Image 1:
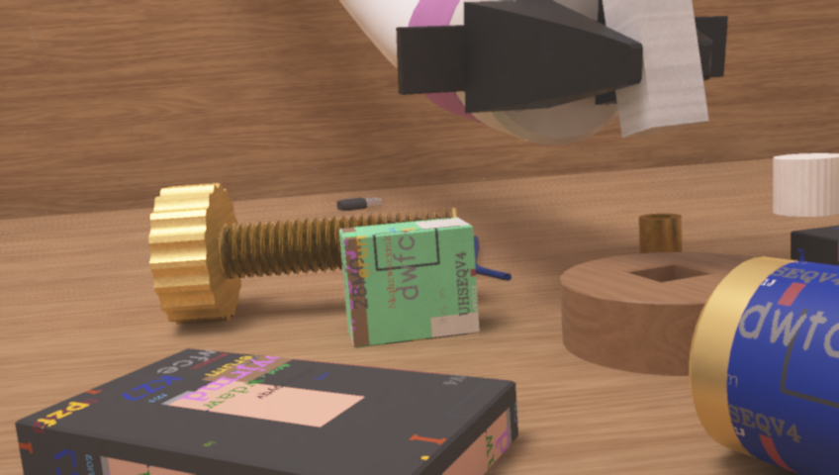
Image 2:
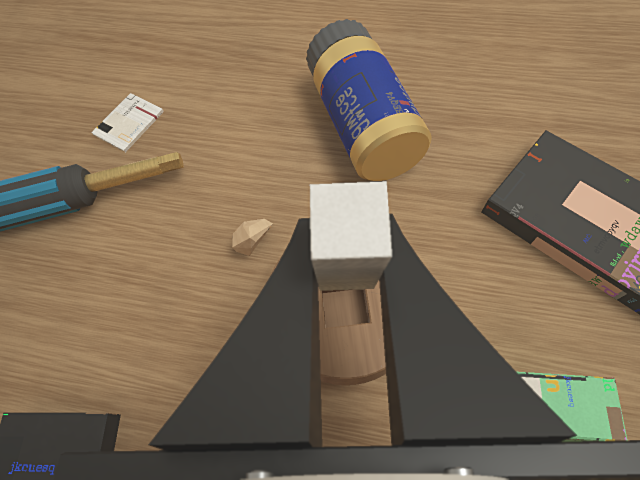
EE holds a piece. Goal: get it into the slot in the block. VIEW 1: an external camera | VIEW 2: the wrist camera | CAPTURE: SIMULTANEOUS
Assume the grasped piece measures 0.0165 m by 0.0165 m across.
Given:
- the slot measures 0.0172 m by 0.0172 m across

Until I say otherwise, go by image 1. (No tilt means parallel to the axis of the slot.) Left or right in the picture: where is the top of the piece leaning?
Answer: Left
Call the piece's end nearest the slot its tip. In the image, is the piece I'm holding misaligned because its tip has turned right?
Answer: Yes
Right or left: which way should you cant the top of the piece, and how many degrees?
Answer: Right, 7 degrees
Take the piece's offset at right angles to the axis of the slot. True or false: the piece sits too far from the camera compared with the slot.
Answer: False
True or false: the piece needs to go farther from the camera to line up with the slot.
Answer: True
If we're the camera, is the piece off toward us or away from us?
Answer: toward us
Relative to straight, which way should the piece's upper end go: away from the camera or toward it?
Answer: Its upper end should go toward the camera.
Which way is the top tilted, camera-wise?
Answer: Away from the camera.
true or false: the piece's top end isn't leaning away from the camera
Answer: false
